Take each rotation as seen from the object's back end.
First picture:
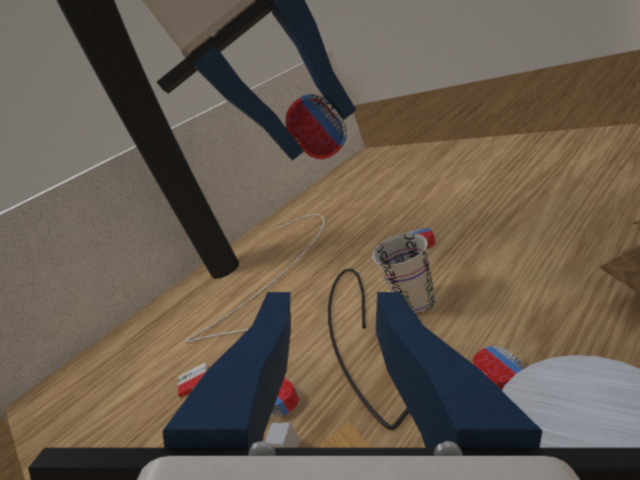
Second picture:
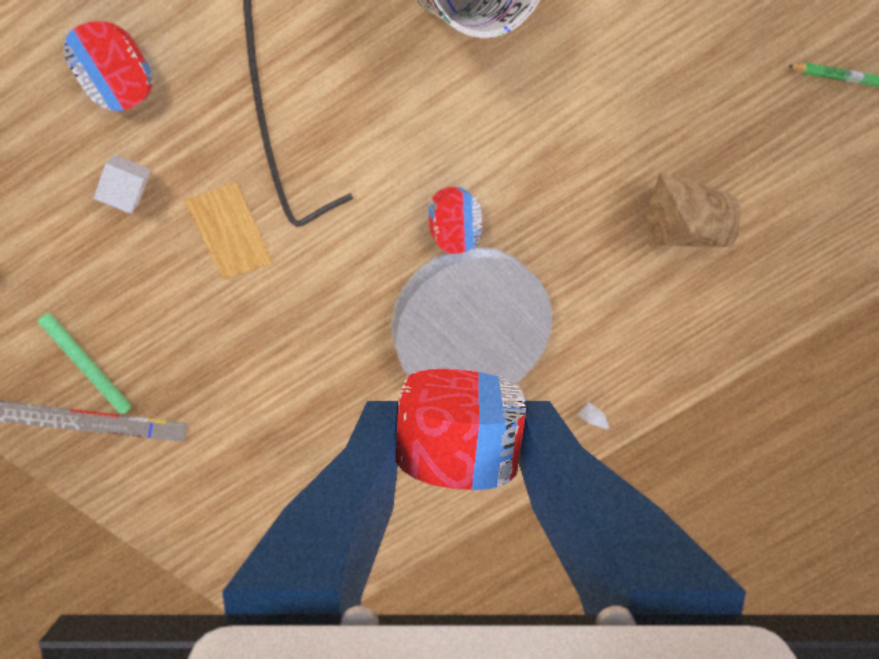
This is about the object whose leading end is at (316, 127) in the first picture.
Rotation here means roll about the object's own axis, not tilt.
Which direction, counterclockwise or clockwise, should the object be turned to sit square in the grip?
Counterclockwise

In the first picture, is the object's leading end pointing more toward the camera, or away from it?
Toward
